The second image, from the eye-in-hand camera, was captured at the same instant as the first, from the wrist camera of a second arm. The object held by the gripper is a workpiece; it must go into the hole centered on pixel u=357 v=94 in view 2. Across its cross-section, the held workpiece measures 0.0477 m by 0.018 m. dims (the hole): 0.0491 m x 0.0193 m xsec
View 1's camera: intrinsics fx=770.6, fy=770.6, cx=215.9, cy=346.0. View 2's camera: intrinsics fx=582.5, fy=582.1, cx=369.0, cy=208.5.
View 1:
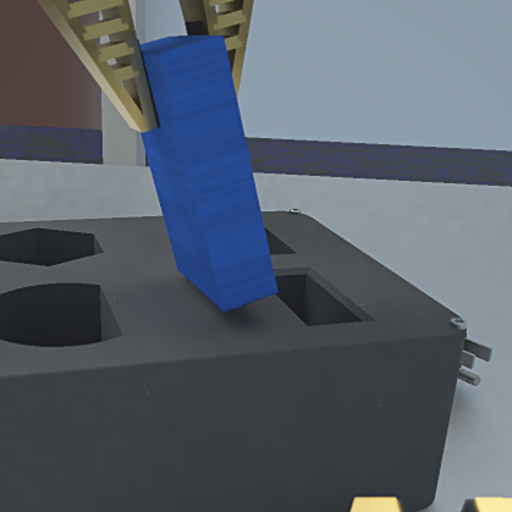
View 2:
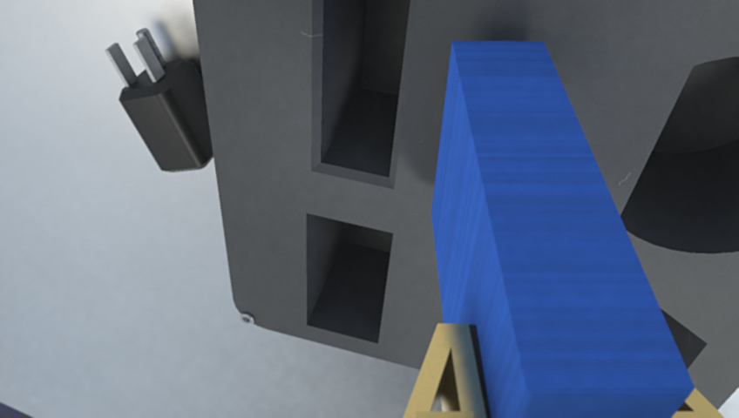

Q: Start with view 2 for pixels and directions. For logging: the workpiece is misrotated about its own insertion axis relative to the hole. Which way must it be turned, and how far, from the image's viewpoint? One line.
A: clockwise 3 degrees
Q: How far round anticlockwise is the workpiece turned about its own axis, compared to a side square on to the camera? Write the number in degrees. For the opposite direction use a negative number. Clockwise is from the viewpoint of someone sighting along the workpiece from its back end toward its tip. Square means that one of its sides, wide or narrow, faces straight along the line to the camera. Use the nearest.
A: -18
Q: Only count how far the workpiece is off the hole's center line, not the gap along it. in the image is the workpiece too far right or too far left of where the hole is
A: too far right
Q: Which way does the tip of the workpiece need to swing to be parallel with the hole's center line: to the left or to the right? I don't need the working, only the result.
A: Right
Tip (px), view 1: [224, 281]
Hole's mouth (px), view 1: [308, 293]
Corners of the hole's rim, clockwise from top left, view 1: [258, 271], [307, 268], [367, 318], [311, 323]
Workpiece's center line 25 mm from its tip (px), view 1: [206, 209]
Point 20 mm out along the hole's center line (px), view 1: [314, 236]
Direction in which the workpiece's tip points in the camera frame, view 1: [0.23, 0.87, 0.43]
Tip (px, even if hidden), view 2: [479, 136]
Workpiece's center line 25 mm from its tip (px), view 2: [497, 215]
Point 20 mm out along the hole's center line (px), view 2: [333, 140]
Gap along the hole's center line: 6 mm
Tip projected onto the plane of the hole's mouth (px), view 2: [482, 121]
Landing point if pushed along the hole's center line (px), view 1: [223, 299]
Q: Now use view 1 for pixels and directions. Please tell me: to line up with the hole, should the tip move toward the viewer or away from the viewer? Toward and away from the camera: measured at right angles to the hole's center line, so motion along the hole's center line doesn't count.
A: Away
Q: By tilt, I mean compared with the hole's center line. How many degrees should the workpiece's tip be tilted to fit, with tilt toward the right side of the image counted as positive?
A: -15°
